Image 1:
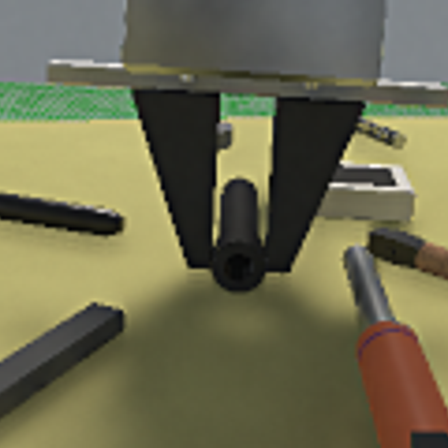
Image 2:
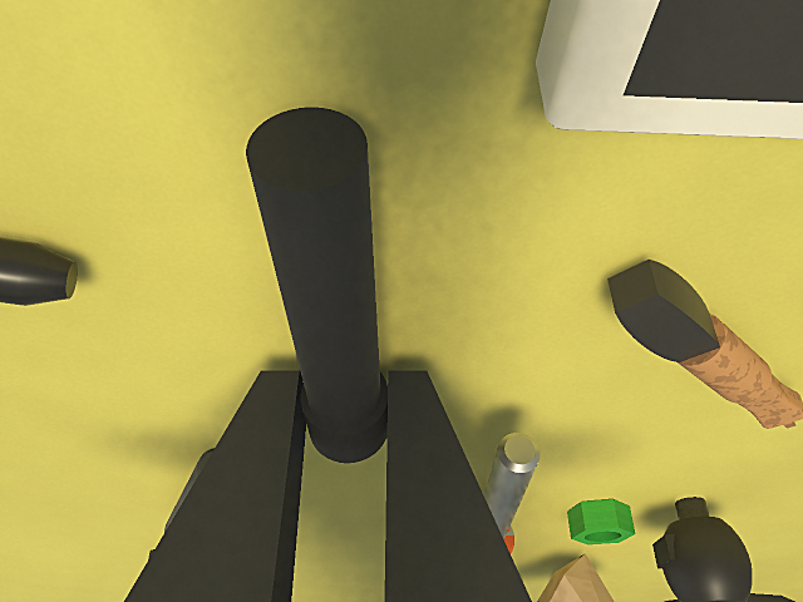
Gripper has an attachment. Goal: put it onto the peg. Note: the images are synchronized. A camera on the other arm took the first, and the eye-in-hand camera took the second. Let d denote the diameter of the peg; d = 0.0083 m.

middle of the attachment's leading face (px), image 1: (238, 268)
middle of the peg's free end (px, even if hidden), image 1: (356, 257)
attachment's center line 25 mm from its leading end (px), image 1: (239, 239)
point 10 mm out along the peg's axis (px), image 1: (352, 245)
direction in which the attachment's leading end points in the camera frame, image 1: [0.11, 0.25, -0.96]
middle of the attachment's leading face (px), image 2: (349, 425)
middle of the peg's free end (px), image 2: (519, 450)
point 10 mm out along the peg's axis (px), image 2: (527, 428)
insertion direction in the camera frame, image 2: [0.00, 0.57, 0.82]
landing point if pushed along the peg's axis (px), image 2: (349, 425)
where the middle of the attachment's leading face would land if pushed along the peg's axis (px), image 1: (238, 268)

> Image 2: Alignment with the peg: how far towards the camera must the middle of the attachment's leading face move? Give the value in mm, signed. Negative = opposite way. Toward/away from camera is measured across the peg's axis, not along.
+1.2

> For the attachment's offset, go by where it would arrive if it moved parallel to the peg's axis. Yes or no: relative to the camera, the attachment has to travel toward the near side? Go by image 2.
Yes

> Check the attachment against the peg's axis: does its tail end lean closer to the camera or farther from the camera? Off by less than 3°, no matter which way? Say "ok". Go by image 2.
ok

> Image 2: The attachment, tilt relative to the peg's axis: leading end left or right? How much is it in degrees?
0°

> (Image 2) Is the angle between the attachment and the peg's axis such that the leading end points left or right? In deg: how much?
0°

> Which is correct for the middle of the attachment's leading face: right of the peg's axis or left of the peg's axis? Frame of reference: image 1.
left

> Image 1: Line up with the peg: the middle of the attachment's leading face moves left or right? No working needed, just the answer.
right
